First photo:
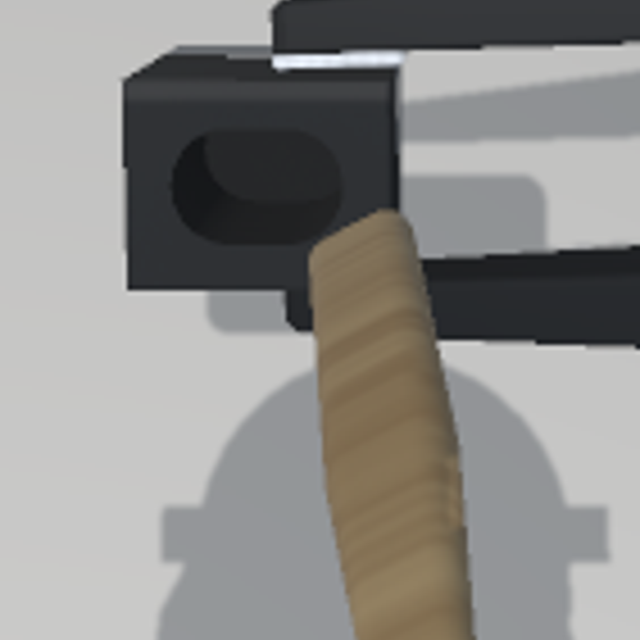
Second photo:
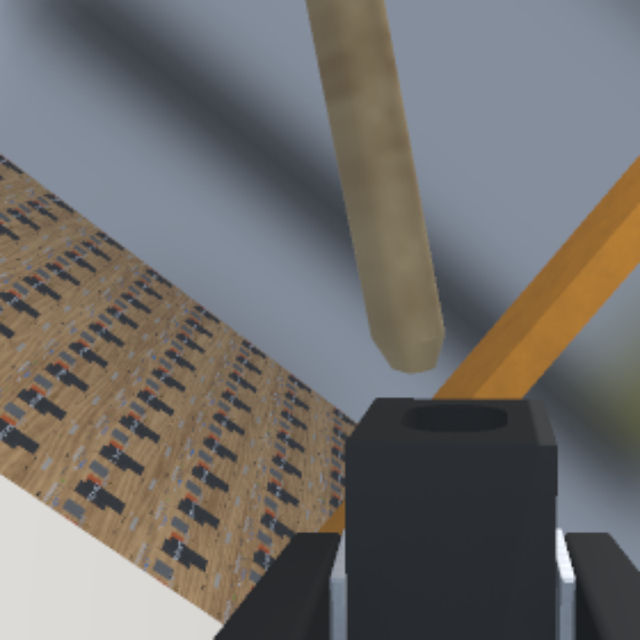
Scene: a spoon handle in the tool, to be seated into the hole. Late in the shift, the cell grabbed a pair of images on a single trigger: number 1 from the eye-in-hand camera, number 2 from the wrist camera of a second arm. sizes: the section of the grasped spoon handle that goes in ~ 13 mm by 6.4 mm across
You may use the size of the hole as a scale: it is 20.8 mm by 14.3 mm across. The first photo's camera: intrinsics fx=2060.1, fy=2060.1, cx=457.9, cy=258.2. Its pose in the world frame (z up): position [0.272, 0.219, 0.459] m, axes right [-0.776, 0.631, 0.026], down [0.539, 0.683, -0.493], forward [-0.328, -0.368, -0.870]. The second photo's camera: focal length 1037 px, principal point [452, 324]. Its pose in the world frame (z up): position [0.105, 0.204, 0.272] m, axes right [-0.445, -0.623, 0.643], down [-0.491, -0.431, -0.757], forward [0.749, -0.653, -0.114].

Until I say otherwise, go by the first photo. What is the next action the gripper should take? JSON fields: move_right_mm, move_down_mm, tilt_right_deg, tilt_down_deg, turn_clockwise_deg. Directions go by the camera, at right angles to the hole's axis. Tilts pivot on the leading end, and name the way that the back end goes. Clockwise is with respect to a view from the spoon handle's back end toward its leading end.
{"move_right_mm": -12.8, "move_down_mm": -4.8, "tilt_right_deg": -5, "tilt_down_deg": -10, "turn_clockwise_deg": 29}
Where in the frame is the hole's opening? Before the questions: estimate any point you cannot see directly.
[257, 187]
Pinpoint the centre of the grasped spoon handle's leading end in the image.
[359, 238]
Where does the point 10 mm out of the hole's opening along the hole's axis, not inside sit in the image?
[249, 199]
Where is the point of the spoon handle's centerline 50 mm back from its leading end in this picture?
[385, 417]
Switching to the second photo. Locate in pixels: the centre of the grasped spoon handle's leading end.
[413, 367]
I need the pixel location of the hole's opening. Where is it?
[455, 417]
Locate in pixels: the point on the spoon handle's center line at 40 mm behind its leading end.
[350, 36]
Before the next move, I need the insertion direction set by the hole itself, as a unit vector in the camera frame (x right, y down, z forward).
[0.00, 1.00, 0.09]
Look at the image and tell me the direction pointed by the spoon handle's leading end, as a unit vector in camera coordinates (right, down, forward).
[0.18, 0.97, 0.17]
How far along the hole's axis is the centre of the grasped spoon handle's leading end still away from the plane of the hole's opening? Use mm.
8.6 mm
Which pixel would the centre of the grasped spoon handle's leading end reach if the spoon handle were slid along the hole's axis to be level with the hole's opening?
[413, 435]
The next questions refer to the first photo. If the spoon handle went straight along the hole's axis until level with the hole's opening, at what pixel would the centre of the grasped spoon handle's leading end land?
[363, 226]
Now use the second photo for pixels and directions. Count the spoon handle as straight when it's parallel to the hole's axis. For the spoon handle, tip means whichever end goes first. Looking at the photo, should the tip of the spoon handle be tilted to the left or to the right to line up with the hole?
To the left.
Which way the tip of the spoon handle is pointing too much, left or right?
It points too much to the right.
